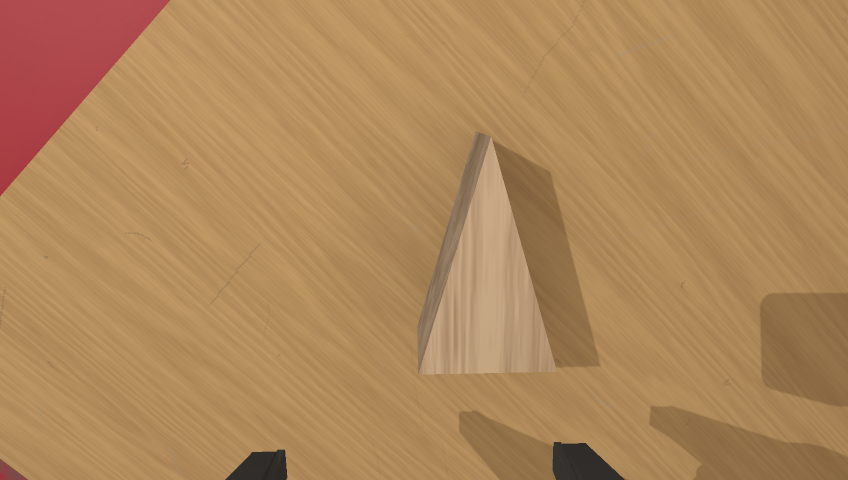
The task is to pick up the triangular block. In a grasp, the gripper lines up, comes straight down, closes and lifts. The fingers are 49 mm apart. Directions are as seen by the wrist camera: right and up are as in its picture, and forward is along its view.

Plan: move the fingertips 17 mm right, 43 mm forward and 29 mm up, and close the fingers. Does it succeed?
Yes
